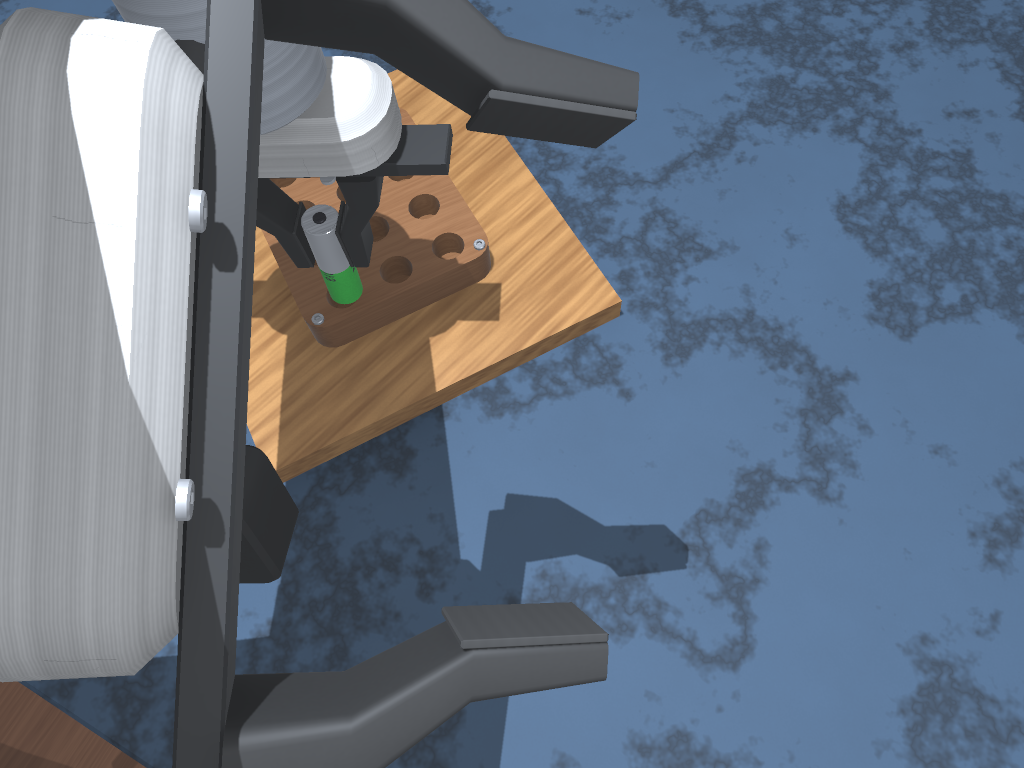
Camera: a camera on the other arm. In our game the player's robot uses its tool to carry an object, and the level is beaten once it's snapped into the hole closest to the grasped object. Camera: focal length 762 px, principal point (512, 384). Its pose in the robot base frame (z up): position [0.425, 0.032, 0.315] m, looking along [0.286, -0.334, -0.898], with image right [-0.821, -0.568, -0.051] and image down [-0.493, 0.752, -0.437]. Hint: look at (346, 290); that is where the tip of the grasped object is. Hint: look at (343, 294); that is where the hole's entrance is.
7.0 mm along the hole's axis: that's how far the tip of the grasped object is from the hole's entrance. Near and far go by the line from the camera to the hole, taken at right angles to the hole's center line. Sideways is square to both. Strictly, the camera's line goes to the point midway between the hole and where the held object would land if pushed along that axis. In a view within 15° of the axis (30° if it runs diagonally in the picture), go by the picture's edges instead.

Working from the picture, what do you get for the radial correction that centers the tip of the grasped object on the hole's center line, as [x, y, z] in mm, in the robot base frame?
[4.5, -0.3, 0.0]

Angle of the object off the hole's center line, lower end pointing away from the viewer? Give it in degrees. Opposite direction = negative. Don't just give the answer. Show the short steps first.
If it were straight, the object would be seen about 36° from end-on
It's seen about 34° from end-on
Its top leans 36 - 34 = 2° toward the viewer, so its lower end points away from the viewer
Answer: +2

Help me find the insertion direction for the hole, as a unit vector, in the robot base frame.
[0.00, 0.00, -1.00]

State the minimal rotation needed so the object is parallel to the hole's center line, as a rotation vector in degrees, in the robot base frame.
[-1, 3, 0]

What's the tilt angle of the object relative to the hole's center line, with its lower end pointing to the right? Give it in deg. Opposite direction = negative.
-2

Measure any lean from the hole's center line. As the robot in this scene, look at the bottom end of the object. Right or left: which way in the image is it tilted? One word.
left

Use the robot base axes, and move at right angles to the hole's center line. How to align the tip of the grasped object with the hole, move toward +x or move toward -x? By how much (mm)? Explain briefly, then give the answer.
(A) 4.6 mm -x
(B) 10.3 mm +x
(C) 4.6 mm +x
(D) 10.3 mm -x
Move to the right ≈ -2.0 mm, along [-0.50, -0.87, 0.00]
Move away from the viewer ≈ 4.1 mm, along [0.87, -0.50, 0.00]
x: -2.0 × -0.5 + 4.1 × 0.87 = 4.6 mm
Answer: C

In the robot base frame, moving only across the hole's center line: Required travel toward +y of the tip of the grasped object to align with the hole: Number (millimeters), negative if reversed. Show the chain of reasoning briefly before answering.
Move to the right ≈ -2.0 mm, along [-0.50, -0.87, 0.00]
Move away from the viewer ≈ 4.1 mm, along [0.87, -0.50, 0.00]
y: -2.0 × -0.87 + 4.1 × -0.5 = -0.3 mm
Answer: -0.3

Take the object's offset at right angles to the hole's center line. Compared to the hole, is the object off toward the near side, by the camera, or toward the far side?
Toward the near side, 4.1 mm.

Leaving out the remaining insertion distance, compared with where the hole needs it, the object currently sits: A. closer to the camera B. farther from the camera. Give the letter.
A

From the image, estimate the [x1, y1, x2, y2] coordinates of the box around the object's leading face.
[329, 276, 362, 304]

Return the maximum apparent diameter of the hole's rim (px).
34

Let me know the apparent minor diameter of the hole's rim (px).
28

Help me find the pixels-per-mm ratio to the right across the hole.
2.3

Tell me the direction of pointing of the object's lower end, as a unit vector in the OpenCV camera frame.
[0.00, 0.42, 0.91]

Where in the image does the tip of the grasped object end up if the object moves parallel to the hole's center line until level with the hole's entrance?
(350, 299)

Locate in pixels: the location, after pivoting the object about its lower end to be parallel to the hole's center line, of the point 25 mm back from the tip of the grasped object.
(331, 256)
